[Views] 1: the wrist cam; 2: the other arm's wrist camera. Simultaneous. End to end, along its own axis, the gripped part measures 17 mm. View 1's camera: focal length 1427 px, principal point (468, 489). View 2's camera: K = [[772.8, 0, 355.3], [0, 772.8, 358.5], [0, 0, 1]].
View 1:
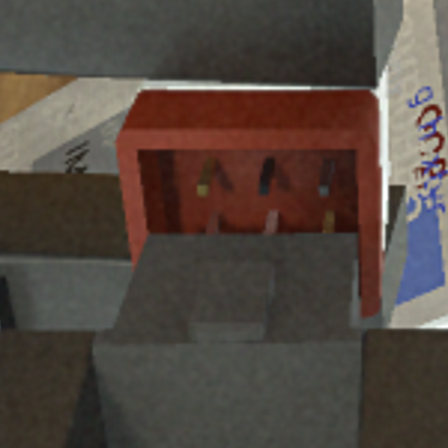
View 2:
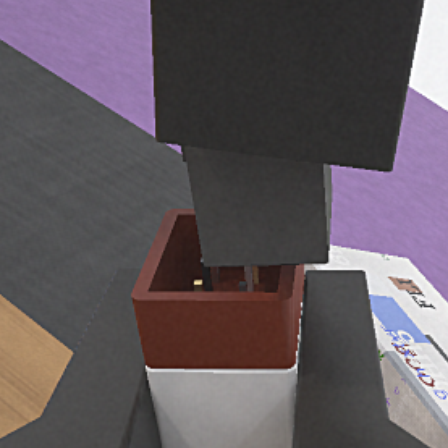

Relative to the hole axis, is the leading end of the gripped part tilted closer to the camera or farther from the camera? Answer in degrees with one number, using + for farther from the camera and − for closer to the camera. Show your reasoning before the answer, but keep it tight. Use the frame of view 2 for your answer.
If it were straight, the gripped part would be seen about 62° from end-on
It's seen about 63° from end-on
Its tail end leans 63 - 62 = 1° farther from the camera, so its leading end points closer to the camera
Final answer: -1
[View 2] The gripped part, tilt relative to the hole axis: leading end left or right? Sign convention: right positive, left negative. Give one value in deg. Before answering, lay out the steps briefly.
Leading end at (273, 229)
10 mm back along its center line: (262, 125)
If it were straight, that would be at (266, 126)
The difference has a component of 3.9 px left
At about 11.59 px/mm, that's 3.9 / 11.59 = 0.3 mm
Its tail end leans asin(0.3 / 10) = 2° that way, so its leading end points right
Final answer: 2
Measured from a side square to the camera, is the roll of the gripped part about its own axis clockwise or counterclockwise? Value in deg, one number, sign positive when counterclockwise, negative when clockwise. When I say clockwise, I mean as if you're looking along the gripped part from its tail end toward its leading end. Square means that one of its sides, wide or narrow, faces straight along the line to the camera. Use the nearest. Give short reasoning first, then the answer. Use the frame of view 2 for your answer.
Across its leading end, its midline runs from (215, 231) to (330, 228)
Square to the camera, that would run from (215, 234) to (330, 224)
So it's rolled about 7° clockwise
Final answer: -7
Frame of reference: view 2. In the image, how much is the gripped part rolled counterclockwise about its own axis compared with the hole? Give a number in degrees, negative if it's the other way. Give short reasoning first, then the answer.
Across its leading end, its midline runs from (215, 231) to (330, 228)
Matched to the hole, that would run from (215, 231) to (330, 228)
So it's rolled about 0°
Final answer: 0
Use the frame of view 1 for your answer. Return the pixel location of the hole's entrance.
(253, 227)
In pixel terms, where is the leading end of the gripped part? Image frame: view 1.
(258, 304)
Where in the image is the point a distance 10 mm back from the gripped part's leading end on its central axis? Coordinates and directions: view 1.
(245, 373)
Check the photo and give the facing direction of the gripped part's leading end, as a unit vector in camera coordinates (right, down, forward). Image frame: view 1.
[-0.04, -0.56, 0.83]
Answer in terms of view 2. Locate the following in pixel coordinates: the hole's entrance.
(223, 250)
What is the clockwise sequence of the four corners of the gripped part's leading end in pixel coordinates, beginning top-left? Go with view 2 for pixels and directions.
(225, 198), (332, 195), (329, 265), (204, 269)
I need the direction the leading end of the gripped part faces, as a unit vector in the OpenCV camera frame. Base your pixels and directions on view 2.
[0.03, 0.80, 0.60]
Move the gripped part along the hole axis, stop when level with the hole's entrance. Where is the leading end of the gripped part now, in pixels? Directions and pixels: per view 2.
(274, 249)
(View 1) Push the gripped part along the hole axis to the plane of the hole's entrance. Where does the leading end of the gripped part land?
(261, 290)
